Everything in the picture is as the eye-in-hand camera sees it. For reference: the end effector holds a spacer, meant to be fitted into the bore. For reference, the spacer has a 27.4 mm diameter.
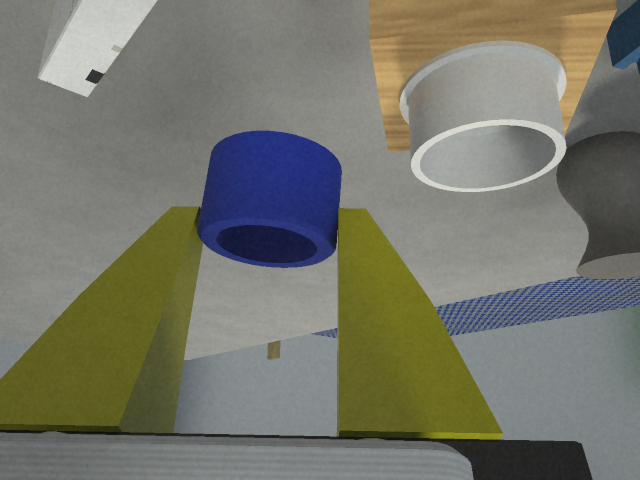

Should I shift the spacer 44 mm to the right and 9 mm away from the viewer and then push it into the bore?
No. Swing the spacer's tail end 3° to the right and 2° away from the viewer, pivoting on its leading end. Then make that move, and push it straight in.
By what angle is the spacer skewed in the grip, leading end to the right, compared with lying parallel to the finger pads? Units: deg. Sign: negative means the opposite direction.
3
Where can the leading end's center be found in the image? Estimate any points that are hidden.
(276, 167)
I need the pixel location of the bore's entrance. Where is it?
(485, 160)
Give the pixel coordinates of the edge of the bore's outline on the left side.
(419, 163)
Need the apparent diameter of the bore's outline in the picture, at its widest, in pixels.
136 px
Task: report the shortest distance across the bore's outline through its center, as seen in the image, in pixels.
61 px
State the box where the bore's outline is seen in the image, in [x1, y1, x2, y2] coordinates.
[420, 125, 555, 188]
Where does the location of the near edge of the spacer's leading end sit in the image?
(262, 130)
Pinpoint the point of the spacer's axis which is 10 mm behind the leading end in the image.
(271, 211)
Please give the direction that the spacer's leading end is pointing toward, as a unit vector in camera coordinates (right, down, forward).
[0.08, -0.92, 0.38]
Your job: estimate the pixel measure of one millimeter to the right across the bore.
4.7
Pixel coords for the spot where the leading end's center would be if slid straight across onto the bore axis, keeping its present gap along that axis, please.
(487, 179)
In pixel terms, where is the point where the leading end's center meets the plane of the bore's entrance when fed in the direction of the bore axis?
(277, 148)
